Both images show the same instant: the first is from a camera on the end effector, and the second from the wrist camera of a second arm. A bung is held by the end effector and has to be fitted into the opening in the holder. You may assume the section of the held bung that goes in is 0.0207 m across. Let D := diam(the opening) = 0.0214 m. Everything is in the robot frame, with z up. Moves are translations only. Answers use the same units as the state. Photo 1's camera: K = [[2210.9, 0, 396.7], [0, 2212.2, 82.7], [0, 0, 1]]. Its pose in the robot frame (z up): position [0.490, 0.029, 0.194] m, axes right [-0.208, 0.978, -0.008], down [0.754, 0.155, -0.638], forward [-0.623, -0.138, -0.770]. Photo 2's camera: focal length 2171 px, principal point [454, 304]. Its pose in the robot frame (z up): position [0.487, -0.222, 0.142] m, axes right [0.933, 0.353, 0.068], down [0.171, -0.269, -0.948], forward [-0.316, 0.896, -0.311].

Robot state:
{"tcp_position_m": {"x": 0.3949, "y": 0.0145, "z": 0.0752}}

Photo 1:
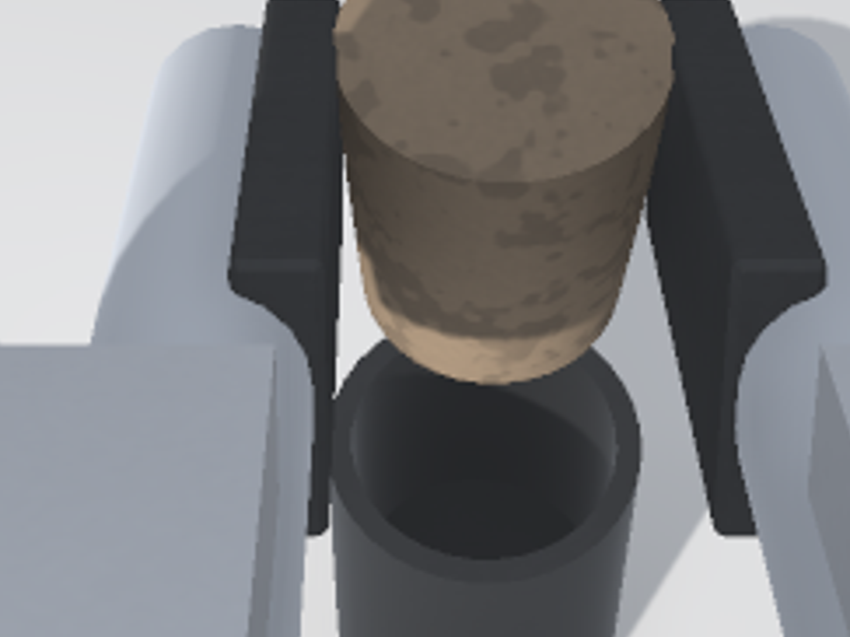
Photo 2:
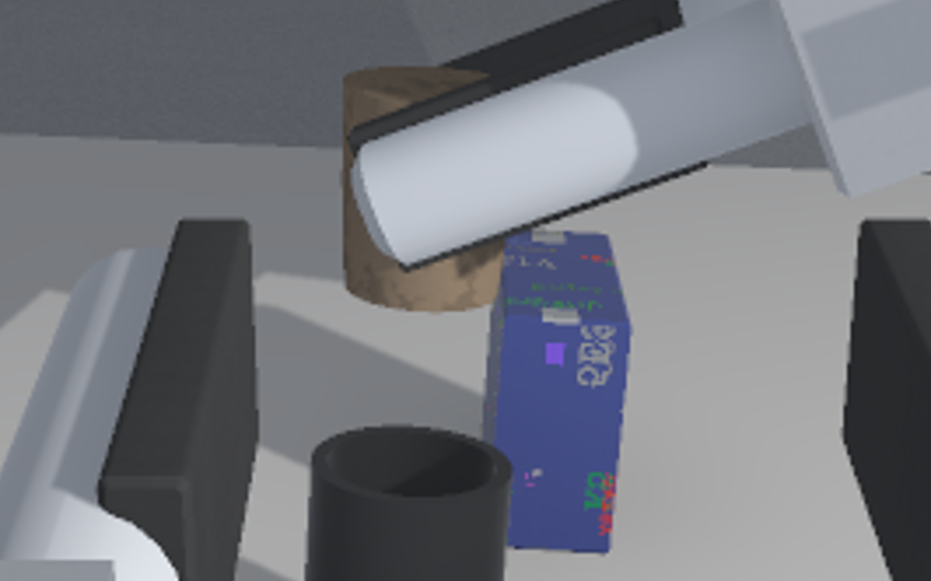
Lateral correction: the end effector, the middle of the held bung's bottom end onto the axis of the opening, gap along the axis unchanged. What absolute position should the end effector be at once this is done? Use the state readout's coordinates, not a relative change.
{"x": 0.3952, "y": 0.0146, "z": 0.0752}
